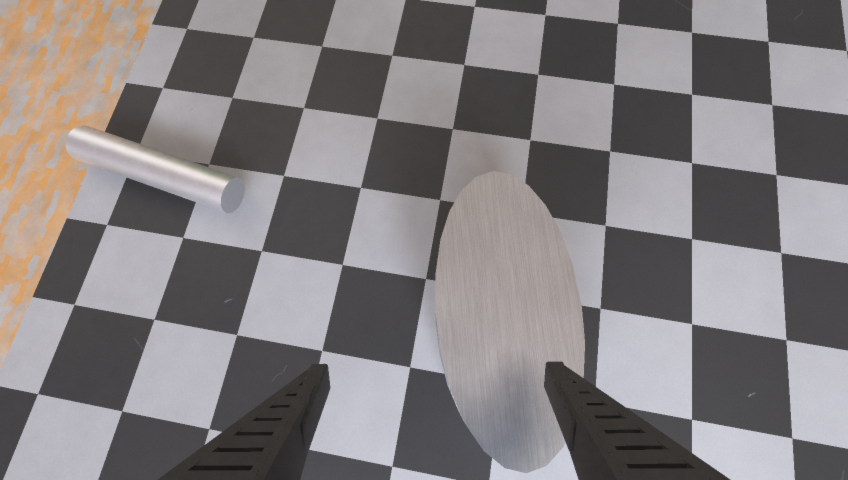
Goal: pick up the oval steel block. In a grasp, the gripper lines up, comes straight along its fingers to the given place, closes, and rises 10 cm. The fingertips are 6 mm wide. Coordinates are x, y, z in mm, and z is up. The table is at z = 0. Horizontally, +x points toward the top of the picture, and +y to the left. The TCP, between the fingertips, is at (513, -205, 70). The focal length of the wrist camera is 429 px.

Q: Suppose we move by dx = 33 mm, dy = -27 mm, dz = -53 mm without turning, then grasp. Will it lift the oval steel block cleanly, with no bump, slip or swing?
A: Yes.

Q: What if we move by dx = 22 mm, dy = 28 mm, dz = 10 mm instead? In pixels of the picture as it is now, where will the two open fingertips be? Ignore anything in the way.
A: (227, 298) and (446, 295)
